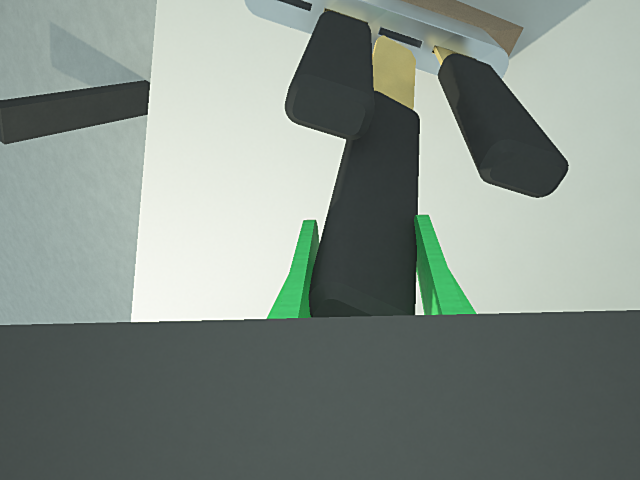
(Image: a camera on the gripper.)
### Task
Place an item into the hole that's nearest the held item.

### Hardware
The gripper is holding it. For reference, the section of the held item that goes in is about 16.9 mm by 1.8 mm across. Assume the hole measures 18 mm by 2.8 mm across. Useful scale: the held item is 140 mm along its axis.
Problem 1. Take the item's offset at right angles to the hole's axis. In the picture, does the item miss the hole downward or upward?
It misses downward in the picture.
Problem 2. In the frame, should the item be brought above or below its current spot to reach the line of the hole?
Above
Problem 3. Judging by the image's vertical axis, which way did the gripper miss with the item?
Down
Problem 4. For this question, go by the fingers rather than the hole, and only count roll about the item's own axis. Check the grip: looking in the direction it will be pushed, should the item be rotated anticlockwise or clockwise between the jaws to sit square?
It should be rotated anticlockwise between the jaws.
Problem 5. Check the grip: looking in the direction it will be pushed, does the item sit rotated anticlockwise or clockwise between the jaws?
It sits rotated clockwise between the jaws.
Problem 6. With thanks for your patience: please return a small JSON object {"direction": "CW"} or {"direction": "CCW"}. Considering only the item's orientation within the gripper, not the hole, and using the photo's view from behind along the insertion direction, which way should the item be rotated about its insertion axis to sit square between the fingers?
{"direction": "CCW"}
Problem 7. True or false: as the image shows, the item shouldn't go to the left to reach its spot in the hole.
True
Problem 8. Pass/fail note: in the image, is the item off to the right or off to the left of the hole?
Off to the left
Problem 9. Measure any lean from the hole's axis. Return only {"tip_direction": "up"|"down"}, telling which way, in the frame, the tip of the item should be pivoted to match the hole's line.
{"tip_direction": "down"}
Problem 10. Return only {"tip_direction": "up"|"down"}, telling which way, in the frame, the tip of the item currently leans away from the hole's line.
{"tip_direction": "up"}
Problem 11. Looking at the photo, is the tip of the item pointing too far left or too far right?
It's pointing too far right.
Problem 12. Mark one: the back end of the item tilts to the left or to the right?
left
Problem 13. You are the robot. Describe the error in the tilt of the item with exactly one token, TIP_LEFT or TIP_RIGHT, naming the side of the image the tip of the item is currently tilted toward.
TIP_RIGHT
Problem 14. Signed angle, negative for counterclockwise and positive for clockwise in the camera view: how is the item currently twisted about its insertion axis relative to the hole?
10°
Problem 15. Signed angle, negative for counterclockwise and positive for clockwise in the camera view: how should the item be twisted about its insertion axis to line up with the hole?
-10°
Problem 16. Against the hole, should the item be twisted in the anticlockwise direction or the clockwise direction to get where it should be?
anticlockwise
